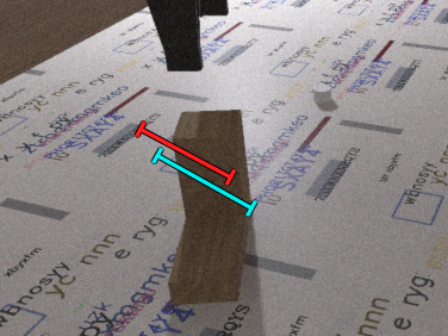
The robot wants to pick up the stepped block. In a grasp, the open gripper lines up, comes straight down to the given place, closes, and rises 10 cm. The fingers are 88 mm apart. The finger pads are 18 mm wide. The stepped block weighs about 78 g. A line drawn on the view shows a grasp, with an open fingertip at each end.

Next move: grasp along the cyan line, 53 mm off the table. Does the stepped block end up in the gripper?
No.
